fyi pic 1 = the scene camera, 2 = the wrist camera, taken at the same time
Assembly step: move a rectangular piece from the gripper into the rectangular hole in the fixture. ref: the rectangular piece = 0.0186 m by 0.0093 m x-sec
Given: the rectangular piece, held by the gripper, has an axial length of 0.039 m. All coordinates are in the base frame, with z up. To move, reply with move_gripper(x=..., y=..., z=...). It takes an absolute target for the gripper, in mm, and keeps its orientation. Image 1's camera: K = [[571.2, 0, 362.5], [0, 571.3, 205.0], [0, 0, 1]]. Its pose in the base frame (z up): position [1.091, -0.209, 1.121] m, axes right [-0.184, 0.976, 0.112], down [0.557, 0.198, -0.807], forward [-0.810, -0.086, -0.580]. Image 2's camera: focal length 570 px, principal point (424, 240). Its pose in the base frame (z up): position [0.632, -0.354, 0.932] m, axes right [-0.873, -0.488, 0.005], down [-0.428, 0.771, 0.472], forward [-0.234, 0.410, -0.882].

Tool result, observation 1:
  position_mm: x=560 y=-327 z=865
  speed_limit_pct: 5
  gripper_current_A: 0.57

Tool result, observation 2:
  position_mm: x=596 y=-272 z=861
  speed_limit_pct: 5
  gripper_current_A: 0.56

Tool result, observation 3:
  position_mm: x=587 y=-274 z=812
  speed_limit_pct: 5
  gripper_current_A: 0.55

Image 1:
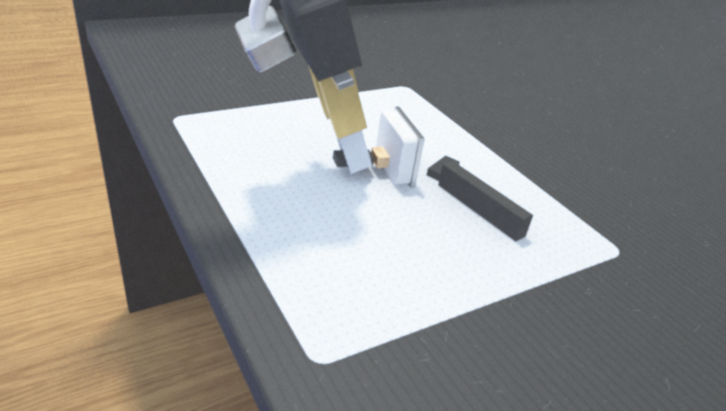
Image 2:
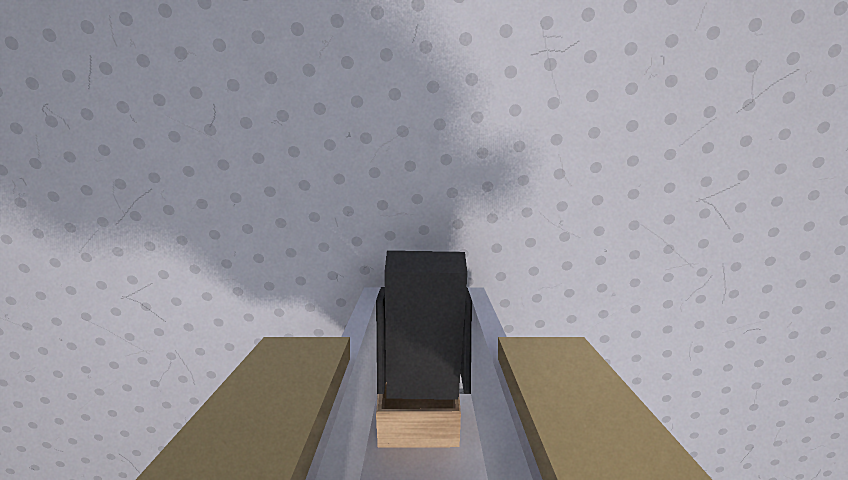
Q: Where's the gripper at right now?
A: x=587 y=-274 z=812
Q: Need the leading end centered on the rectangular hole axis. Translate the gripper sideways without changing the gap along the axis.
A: move_gripper(x=588, y=-273, z=812)
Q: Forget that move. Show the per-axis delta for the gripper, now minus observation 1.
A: x=27 y=53 z=-53
